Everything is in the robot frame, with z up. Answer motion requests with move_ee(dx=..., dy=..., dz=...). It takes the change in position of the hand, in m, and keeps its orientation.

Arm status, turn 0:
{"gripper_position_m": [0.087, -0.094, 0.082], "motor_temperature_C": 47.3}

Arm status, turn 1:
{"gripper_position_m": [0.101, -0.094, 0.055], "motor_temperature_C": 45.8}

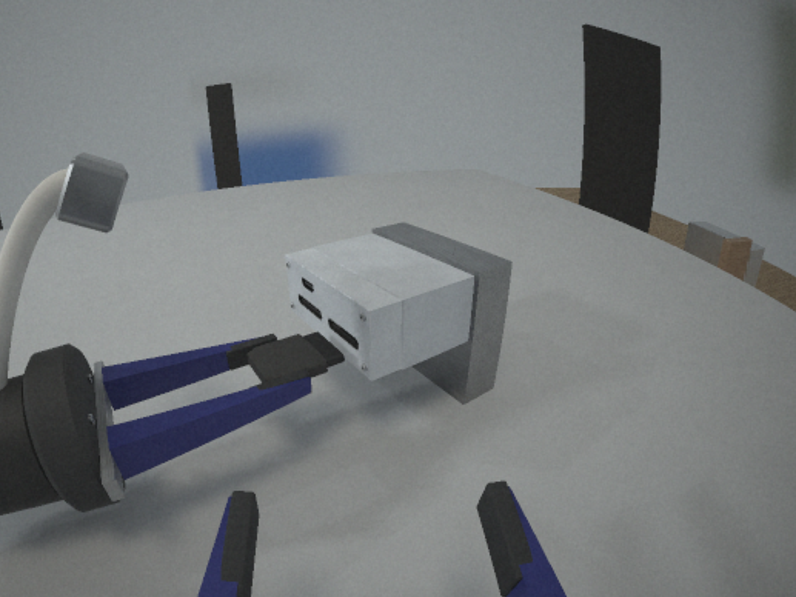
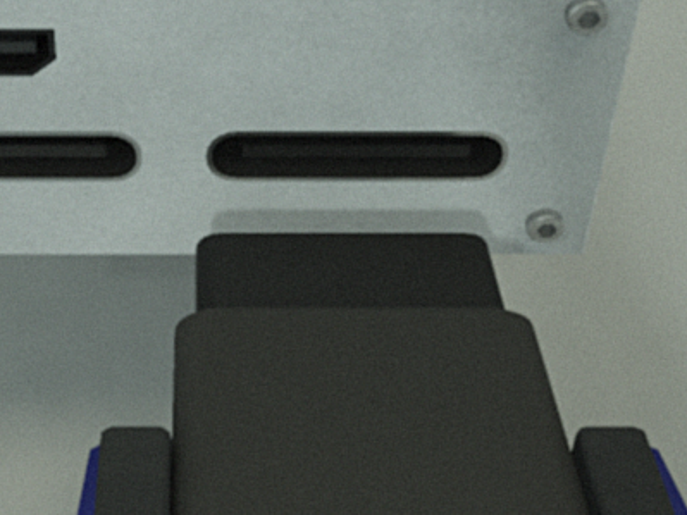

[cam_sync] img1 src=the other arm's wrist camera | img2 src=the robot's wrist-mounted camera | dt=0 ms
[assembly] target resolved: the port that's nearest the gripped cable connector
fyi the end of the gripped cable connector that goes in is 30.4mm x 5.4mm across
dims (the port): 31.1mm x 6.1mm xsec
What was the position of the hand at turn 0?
[0.087, -0.094, 0.082]
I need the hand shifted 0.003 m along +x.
move_ee(dx=0.003, dy=0.000, dz=0.000)
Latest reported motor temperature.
45.8 C
